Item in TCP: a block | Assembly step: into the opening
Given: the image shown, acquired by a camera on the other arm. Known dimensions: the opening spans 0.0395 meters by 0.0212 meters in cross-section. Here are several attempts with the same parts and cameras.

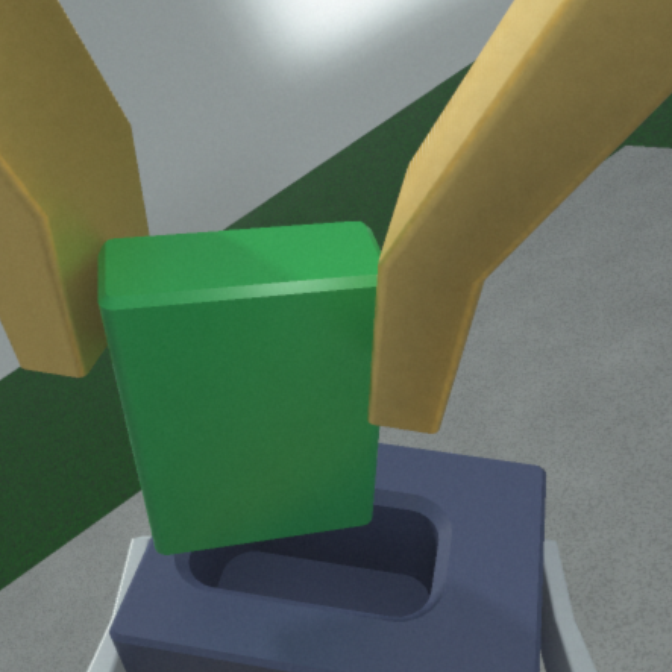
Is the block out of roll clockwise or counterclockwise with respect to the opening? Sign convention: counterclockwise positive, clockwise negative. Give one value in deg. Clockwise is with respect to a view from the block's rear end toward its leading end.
23
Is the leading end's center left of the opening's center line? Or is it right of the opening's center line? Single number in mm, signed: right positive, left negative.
-7.9
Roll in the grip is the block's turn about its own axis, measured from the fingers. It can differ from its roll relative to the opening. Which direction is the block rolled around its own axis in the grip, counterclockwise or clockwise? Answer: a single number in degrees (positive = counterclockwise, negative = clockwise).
23

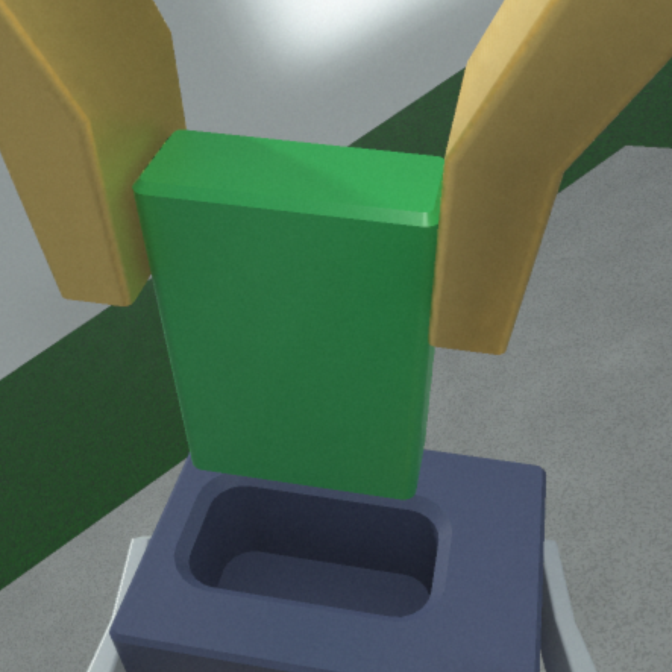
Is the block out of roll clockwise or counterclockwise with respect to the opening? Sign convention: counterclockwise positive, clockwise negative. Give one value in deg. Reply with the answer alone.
0
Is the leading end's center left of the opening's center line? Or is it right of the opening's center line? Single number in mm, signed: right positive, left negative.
0.0
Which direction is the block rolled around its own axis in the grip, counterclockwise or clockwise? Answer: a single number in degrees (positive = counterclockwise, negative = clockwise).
0

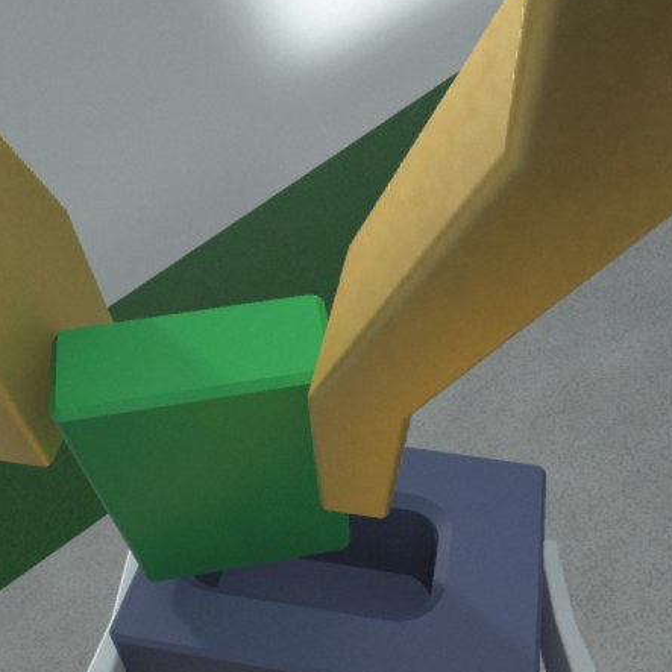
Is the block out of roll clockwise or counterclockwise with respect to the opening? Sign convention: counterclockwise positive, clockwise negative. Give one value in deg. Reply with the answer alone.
21
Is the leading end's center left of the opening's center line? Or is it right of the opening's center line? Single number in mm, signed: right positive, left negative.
-10.8
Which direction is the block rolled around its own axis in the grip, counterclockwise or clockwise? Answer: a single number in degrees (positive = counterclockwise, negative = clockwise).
21

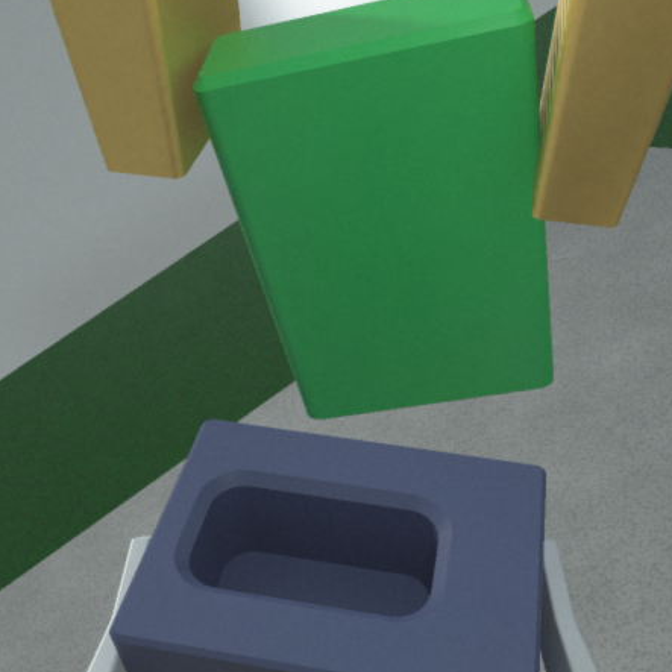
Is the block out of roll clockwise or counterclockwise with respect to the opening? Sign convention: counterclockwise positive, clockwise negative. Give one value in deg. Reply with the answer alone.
9
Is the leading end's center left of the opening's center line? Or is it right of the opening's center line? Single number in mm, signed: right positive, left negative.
15.8
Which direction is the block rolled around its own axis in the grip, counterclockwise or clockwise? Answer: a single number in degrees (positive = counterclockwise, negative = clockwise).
9

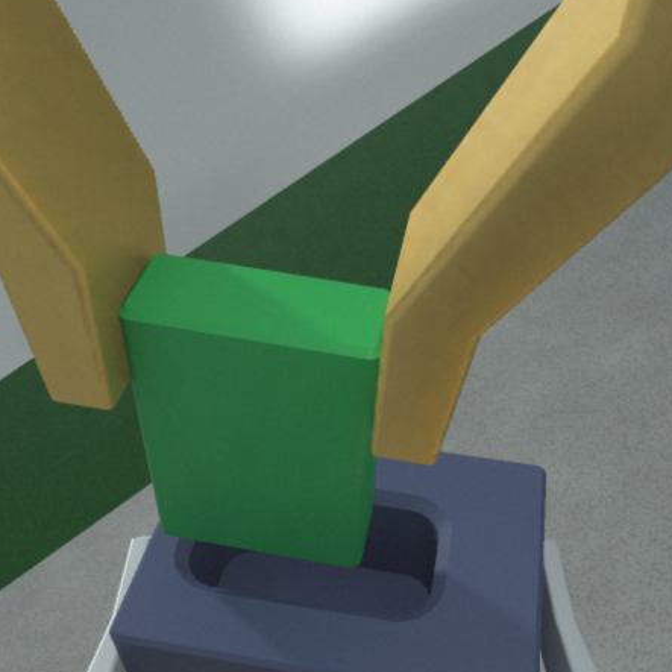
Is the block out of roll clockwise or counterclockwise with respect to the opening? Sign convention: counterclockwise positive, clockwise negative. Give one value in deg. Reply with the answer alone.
1
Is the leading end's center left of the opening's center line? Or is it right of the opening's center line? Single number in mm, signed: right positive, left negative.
-7.2
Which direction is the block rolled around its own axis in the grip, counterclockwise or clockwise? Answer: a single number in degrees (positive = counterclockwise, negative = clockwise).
0

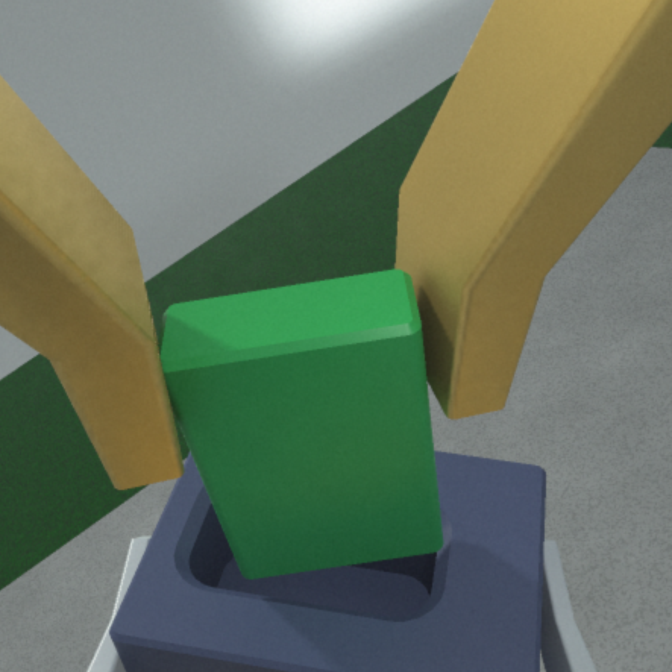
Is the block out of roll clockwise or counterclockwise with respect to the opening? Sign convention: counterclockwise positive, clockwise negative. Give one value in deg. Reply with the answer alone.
15
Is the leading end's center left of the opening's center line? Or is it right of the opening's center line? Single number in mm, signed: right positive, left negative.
4.1
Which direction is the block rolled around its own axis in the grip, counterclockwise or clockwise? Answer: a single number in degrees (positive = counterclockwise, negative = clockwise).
-13

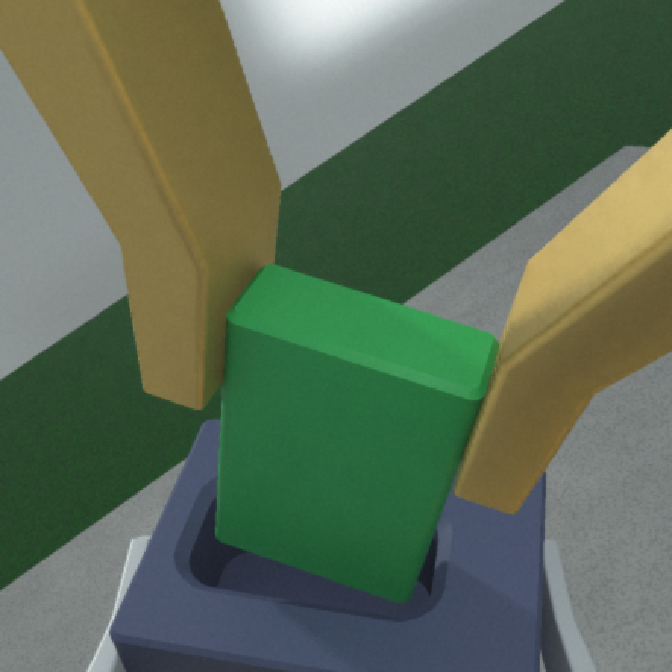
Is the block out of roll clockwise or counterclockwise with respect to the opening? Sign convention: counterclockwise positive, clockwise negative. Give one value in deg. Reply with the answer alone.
-6
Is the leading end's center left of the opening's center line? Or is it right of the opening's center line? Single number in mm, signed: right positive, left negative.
1.0
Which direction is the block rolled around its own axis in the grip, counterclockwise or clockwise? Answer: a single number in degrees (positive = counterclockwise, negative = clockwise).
0

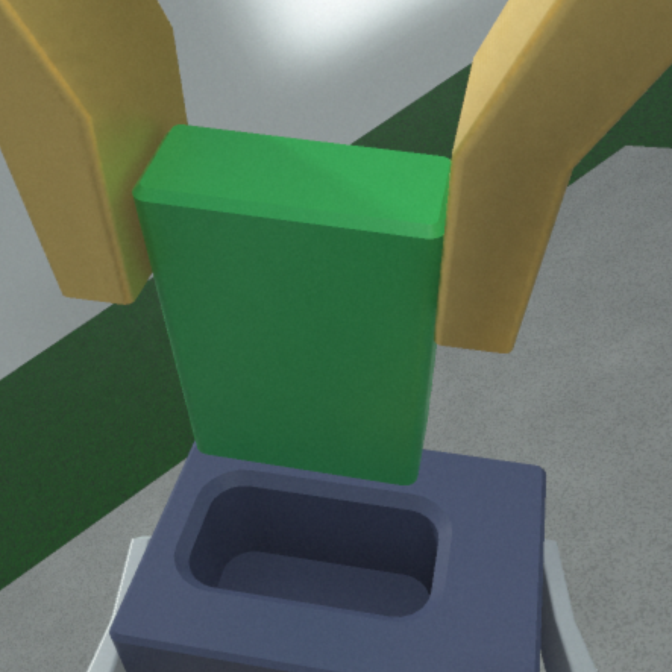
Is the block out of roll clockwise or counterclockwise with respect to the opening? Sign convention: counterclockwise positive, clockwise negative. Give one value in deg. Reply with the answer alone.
0
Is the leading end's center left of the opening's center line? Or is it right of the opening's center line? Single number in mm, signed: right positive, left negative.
0.6
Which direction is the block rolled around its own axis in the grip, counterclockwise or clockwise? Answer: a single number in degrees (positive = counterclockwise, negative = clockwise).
0
